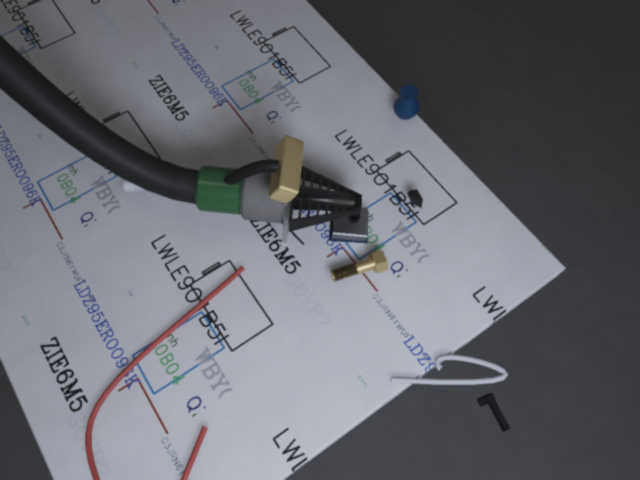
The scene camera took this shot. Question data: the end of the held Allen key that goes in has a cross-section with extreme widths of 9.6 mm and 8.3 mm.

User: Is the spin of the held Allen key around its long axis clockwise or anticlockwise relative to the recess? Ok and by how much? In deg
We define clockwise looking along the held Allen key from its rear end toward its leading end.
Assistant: Hard to tell from this view: probably between 31° clockwise and 4° anticlockwise. I'd look again from closer, or from another side.
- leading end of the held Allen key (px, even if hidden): [354, 213]
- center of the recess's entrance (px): [353, 216]
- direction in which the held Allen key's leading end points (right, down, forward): [-0.06, 0.40, 0.91]
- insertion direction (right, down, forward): [-0.06, 0.43, 0.90]
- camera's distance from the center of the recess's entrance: 68.4 cm
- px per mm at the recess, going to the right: 0.8
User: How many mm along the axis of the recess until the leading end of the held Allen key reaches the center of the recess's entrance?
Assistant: Hard to tell at this size: probably 0 to 18 mm. A closer look would help.
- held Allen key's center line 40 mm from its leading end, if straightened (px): [358, 197]
